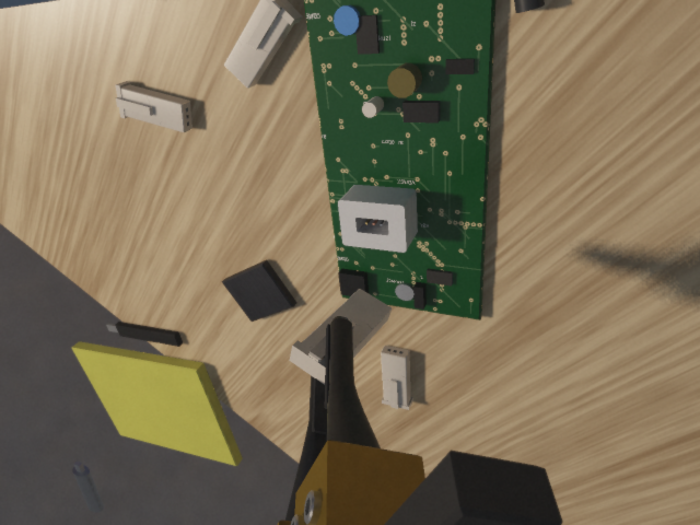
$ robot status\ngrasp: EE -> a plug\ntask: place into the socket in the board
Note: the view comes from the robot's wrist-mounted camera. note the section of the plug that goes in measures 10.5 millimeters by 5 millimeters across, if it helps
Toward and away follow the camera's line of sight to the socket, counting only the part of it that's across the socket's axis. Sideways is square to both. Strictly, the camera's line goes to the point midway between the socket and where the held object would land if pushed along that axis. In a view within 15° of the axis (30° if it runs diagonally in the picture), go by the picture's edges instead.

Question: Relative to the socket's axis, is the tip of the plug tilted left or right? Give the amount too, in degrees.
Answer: 9° right
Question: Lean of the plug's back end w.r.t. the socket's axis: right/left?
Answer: left
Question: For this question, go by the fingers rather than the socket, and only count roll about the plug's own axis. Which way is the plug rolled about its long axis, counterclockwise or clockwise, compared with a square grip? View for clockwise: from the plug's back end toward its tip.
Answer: counterclockwise
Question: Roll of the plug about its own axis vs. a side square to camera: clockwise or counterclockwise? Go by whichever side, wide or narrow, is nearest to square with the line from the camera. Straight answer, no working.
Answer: counterclockwise
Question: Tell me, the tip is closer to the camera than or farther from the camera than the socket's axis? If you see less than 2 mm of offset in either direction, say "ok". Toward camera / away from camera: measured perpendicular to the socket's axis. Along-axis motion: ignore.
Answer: ok
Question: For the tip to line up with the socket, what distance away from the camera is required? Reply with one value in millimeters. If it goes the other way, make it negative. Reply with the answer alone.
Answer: -0.2
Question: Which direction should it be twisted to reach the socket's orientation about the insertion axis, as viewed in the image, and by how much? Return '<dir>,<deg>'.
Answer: counterclockwise,19
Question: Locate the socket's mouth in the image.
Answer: [372, 226]
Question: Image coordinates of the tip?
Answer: [373, 304]
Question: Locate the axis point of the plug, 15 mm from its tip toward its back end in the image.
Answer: [343, 335]
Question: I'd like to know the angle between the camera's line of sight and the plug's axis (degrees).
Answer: 46
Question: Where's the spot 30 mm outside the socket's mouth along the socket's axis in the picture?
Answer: [332, 278]
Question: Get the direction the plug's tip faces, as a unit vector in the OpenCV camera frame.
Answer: [0.53, -0.45, 0.71]
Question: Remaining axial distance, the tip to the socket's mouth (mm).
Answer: 28.8 mm
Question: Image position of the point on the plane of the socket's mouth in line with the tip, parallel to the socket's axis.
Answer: [406, 250]
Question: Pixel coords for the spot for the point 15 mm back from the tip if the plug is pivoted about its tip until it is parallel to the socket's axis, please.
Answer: [352, 339]
